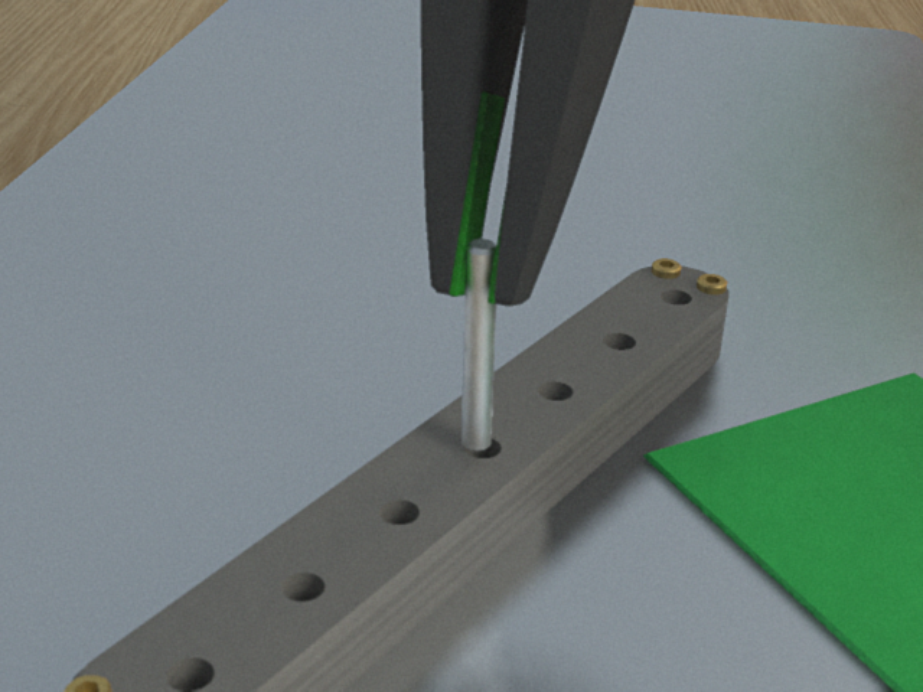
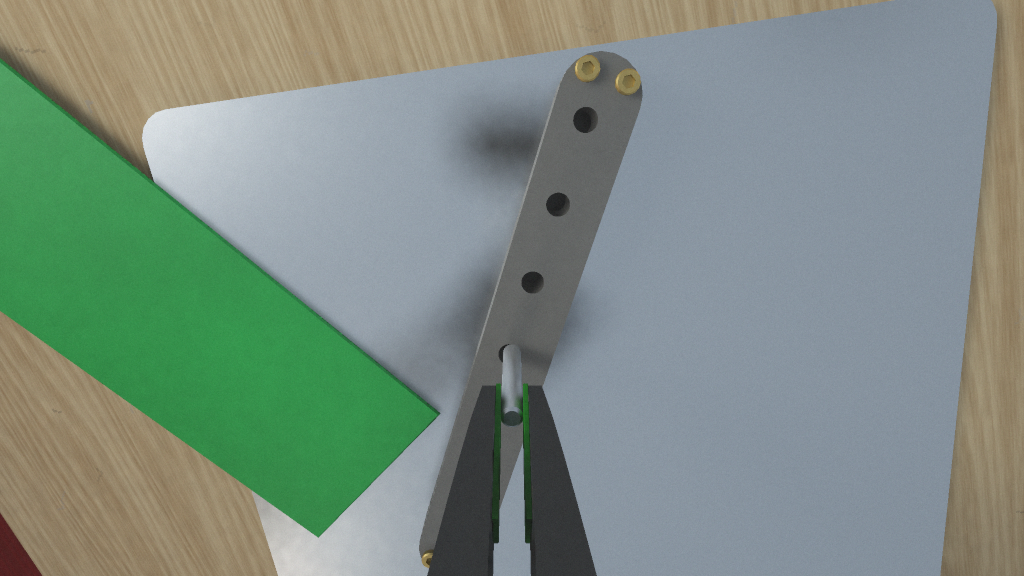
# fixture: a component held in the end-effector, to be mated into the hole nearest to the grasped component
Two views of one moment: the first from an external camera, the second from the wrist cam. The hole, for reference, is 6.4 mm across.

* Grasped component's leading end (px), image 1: (475,444)
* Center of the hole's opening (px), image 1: (482,447)
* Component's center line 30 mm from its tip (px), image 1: (481,287)
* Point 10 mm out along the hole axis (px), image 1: (485,398)
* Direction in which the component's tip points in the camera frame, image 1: [-0.02, 0.86, 0.52]
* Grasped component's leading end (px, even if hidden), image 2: (512,351)
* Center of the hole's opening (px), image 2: (509,354)
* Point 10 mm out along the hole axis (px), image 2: (508,368)
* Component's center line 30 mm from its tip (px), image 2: (512,401)
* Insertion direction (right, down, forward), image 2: [0.01, -0.26, 0.96]
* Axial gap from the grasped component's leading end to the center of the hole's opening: 1 mm
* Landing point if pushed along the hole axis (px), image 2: (512,349)
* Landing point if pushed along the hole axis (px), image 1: (475,451)
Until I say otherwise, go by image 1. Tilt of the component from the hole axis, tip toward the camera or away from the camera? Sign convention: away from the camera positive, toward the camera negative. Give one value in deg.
-0.2
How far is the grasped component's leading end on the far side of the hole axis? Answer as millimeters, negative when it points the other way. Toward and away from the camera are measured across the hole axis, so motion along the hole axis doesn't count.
-1
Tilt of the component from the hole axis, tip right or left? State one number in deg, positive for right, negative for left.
0.6
